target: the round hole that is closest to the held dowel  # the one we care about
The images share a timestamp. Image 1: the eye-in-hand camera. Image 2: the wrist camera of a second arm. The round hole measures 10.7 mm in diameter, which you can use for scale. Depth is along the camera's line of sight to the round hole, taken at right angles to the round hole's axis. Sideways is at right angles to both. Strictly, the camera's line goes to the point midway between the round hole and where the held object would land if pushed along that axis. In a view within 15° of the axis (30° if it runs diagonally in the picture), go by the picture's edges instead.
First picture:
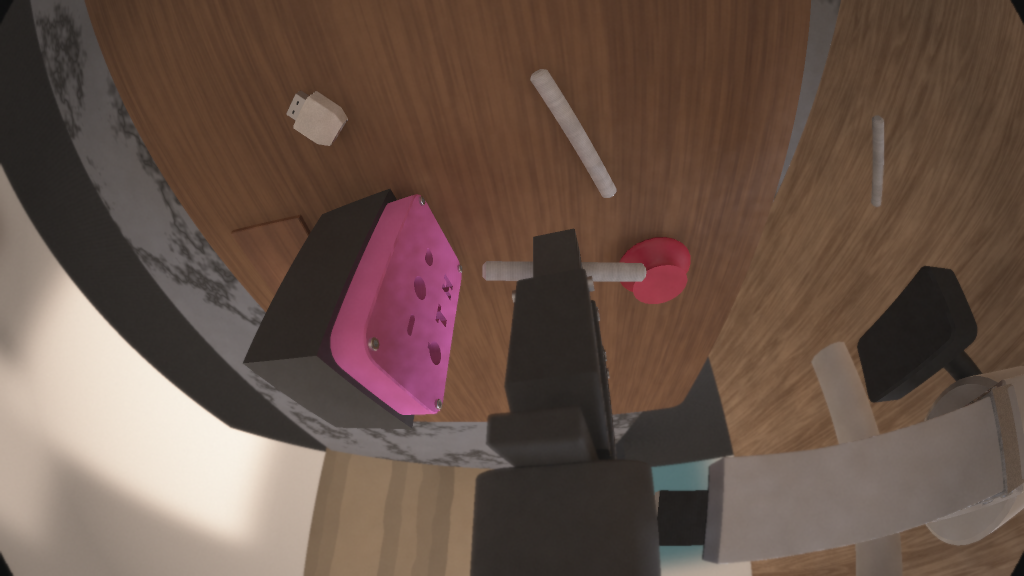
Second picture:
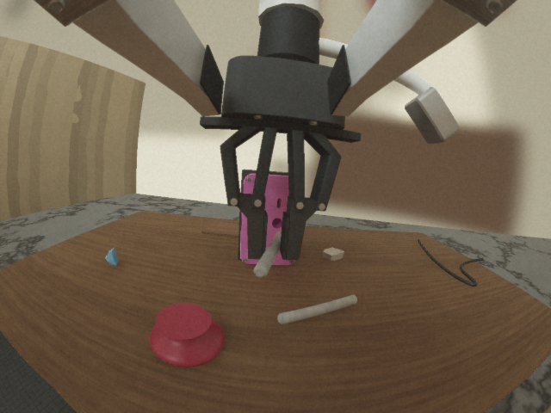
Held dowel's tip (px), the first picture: (482, 270)
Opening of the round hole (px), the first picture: (420, 288)
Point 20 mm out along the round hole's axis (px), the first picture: (461, 279)
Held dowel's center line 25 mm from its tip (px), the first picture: (543, 271)
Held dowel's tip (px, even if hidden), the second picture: (281, 234)
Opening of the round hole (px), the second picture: (277, 223)
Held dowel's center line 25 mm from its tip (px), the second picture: (275, 245)
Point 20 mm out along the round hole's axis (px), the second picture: (280, 229)
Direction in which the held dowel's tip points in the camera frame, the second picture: [0.20, -0.19, 0.96]
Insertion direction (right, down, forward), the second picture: [-0.11, -0.19, 0.98]
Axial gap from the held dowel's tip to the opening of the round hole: 29.4 mm
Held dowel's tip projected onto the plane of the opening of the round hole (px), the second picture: (277, 225)
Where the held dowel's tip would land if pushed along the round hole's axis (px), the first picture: (421, 283)
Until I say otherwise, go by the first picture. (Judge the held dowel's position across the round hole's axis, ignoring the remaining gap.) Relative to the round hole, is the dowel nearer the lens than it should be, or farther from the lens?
Farther
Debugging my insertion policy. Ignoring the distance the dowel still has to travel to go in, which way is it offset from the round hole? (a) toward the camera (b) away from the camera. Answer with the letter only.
b
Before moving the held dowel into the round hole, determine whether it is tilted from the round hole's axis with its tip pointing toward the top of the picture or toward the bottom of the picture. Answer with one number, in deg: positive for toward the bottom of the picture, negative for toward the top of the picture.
-11.6
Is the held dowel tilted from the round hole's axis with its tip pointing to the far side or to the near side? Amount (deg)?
13.7 deg to the near side
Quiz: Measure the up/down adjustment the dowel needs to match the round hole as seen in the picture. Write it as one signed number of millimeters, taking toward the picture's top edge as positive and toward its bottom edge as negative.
-1.7 mm
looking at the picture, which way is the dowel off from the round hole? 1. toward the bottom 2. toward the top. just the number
2
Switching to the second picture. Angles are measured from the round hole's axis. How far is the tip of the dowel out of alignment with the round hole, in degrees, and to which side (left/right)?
16.6 degrees, right
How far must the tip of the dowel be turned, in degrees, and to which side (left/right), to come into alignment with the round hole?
16.6 degrees, left
